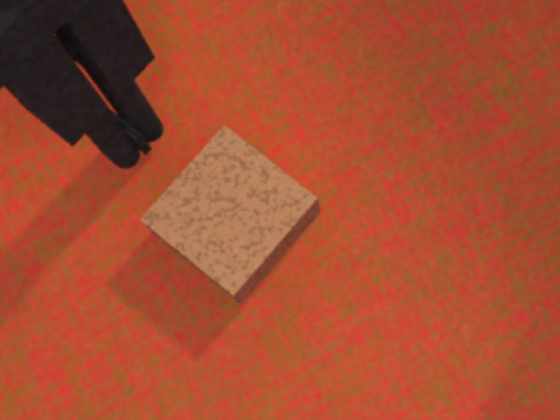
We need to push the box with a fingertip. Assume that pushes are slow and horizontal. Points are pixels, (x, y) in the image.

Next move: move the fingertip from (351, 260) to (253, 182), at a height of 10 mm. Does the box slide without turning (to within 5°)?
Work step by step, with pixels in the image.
In the image, it goes mostly left.
The center of mass is at (232, 215).
The push's line passes above the center of mass.
Pushing left, above the center of mass, turns it counterclockwise.
Answer: No
